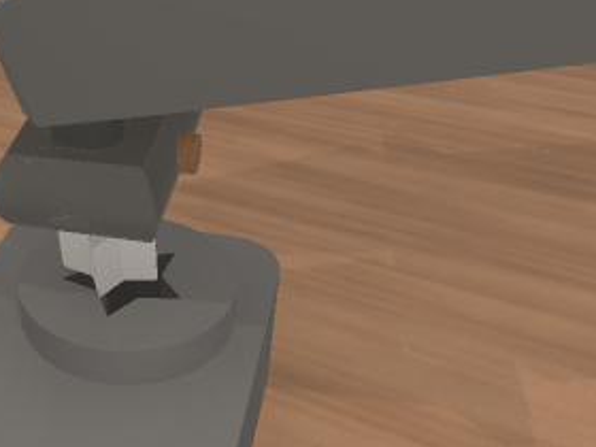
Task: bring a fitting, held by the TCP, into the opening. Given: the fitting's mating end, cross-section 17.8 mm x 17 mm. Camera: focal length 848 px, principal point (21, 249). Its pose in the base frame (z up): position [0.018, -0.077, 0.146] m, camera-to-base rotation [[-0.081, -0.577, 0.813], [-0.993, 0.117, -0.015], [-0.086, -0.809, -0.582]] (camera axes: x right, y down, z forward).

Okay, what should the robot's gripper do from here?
Tilt the fitting's rear end 3 degrees to the right and 6 degrees further from the camera, pivoting on its lower end. Move the fitting 2.0 mm to the right and 2.5 mm nearer to the camera. Then guide it straight in.
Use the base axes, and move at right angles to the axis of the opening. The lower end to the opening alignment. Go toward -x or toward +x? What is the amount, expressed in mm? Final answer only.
2.8 mm -x
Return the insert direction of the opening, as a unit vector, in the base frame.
[0.00, 0.00, -1.00]
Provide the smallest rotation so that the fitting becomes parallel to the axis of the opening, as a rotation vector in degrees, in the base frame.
[4, 6, 0]
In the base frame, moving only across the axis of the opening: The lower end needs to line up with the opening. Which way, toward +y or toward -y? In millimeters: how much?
1.6 mm -y
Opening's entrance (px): (125, 276)
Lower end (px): (114, 263)
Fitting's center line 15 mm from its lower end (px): (107, 200)
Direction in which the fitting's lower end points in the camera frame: [0.15, 0.74, 0.66]
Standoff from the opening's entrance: 1.2 mm
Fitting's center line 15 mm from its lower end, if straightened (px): (112, 194)
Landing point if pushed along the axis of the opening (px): (114, 268)
